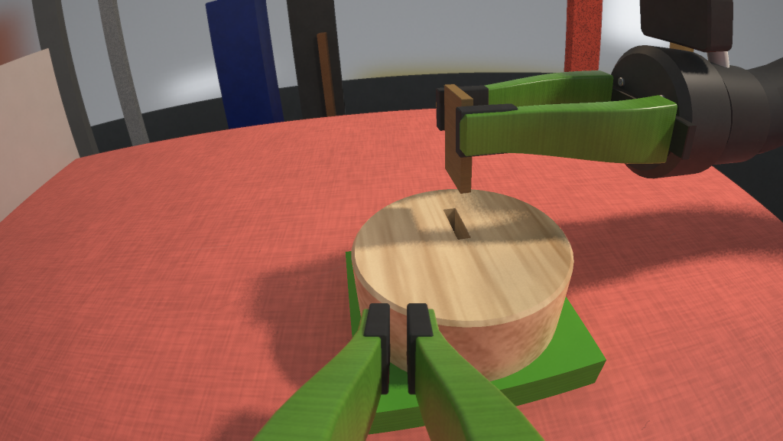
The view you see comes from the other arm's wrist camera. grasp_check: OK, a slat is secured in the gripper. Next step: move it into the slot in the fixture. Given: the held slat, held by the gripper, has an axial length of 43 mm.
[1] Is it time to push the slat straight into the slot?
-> Yes. It's lined up and straight, so slide it straight in.
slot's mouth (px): (456, 222)
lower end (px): (457, 180)
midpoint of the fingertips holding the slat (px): (447, 120)
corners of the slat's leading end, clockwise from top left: (445, 169), (454, 168), (471, 192), (460, 194)
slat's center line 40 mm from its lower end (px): (457, 97)
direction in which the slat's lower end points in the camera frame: [0.07, 0.84, 0.54]
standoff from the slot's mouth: 23.9 mm
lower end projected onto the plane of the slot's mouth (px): (456, 222)
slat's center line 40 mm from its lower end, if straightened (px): (457, 97)
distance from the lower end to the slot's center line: 0.0 mm
